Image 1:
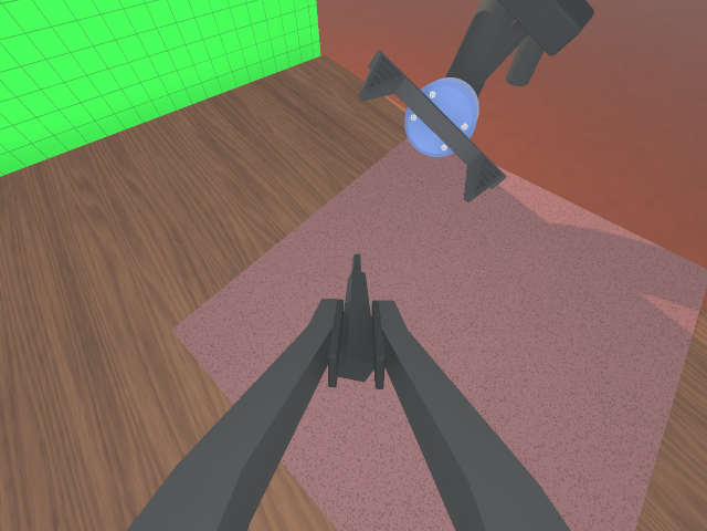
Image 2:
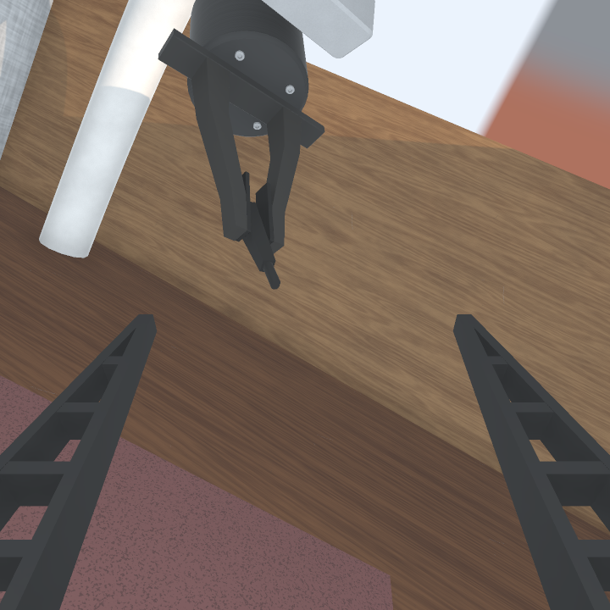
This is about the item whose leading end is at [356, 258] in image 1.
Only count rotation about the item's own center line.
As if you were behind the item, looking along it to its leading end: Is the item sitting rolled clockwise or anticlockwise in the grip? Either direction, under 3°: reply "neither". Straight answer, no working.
clockwise
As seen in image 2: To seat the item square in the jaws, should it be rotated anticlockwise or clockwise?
clockwise
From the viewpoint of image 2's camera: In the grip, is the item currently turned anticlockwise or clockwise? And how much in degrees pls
anticlockwise, 19°
